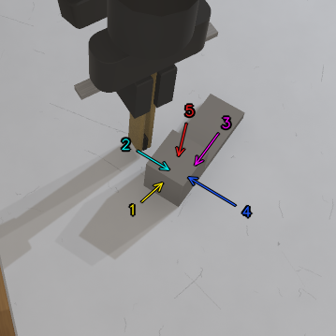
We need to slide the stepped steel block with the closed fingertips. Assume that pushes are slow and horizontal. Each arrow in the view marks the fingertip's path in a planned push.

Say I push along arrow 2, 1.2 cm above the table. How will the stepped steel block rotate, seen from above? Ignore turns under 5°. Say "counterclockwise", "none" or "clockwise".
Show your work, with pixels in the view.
The push goes from [137, 150] to [168, 169].
In the view, it goes mostly right.
The center of mass is at [184, 158].
The push's line passes below the center of mass.
Pushing right, below the center of mass, turns it counterclockwise.
Answer: counterclockwise
